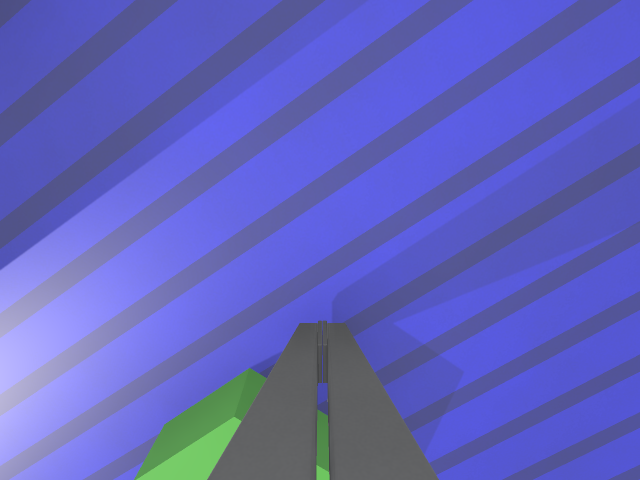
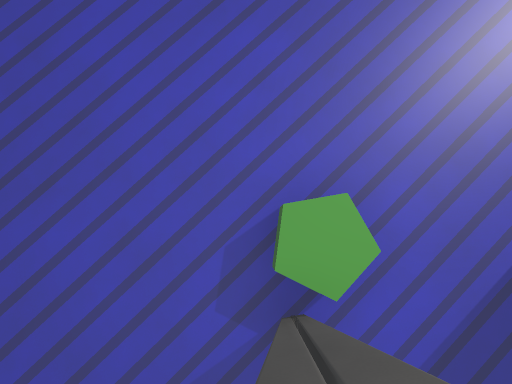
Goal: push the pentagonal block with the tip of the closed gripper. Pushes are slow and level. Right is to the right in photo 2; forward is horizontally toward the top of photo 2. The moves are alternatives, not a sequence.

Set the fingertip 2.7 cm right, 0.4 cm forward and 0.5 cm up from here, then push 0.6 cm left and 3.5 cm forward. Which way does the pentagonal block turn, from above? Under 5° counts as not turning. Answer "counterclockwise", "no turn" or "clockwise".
no turn

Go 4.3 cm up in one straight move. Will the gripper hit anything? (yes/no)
no

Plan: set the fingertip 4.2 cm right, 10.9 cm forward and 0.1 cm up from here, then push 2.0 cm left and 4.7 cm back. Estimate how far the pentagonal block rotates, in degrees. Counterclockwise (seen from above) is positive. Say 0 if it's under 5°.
0
